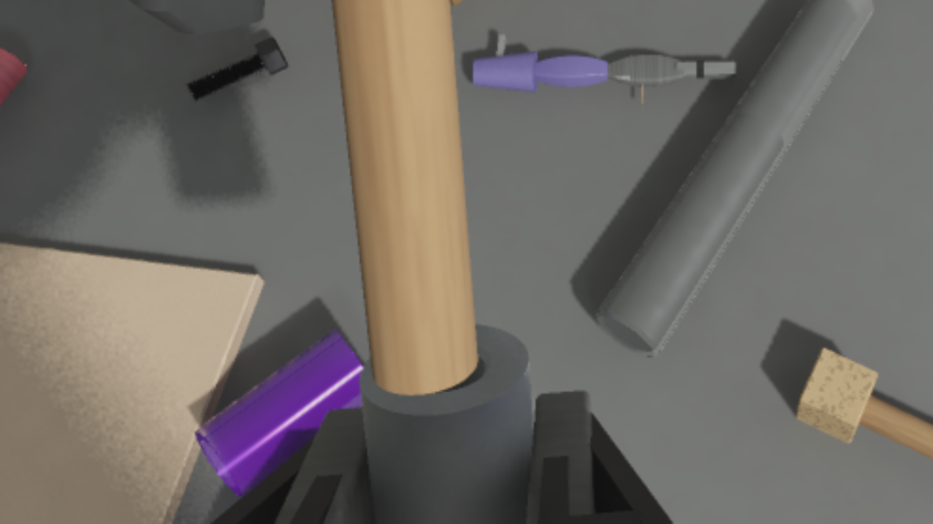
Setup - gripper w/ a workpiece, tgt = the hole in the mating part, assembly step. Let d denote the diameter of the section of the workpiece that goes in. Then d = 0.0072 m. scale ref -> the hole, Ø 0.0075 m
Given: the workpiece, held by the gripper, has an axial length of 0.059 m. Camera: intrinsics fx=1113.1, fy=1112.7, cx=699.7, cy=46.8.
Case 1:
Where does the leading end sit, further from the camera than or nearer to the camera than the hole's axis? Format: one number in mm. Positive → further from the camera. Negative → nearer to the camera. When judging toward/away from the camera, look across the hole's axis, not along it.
-25.9
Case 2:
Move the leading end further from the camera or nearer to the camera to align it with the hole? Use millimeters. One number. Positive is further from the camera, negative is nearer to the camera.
+25.9
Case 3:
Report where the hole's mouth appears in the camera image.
(445, 366)
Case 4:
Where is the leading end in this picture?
(425, 365)
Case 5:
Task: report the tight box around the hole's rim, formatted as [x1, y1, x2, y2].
[404, 345, 485, 388]
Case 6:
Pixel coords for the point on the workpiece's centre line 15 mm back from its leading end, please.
(406, 165)
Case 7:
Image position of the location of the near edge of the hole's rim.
(447, 387)
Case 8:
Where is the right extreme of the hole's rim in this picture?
(484, 360)
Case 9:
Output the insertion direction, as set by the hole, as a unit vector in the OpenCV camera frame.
[0.01, 0.96, 0.28]
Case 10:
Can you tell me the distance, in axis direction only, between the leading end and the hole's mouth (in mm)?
15.9
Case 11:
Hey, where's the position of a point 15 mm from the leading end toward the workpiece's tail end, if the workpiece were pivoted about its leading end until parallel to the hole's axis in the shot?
(406, 165)
